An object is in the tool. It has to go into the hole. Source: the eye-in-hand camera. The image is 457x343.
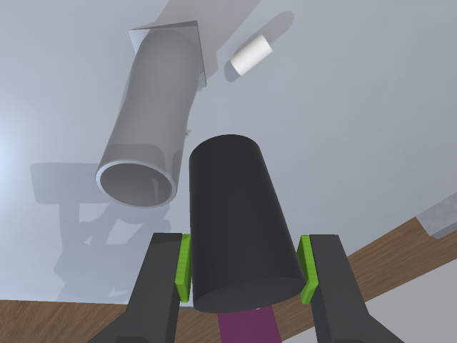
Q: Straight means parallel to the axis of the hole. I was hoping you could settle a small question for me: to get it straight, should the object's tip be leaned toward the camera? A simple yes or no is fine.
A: No

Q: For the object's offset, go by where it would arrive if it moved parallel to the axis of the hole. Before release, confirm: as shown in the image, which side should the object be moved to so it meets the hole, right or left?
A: Left

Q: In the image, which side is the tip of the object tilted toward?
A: Left

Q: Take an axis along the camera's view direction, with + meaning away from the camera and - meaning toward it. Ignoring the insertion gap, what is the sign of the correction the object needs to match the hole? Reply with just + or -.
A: +
